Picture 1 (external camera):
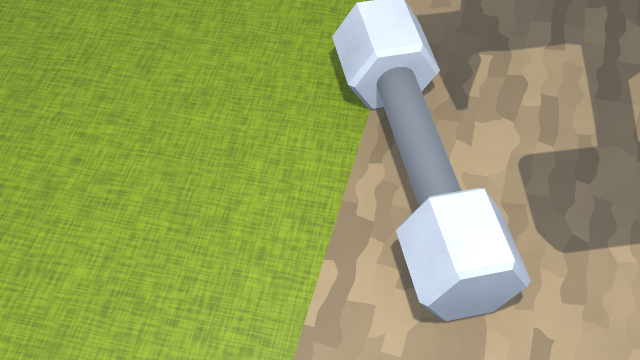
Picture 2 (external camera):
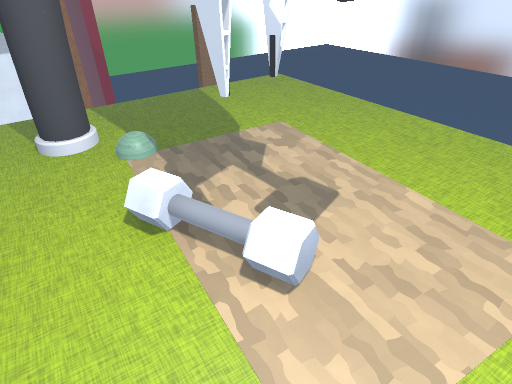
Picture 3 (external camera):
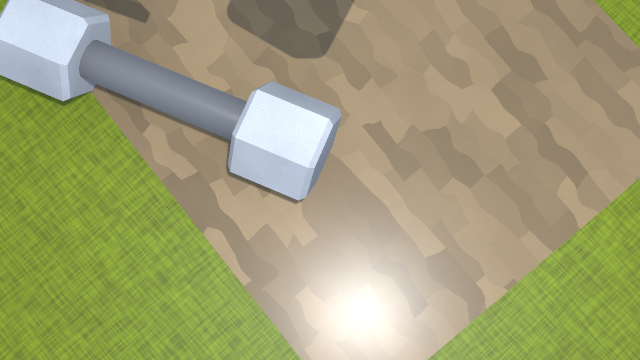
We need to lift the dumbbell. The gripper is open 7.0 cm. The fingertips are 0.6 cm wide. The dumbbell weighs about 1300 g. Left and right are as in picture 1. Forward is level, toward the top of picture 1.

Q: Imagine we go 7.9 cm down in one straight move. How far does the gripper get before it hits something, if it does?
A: All the way
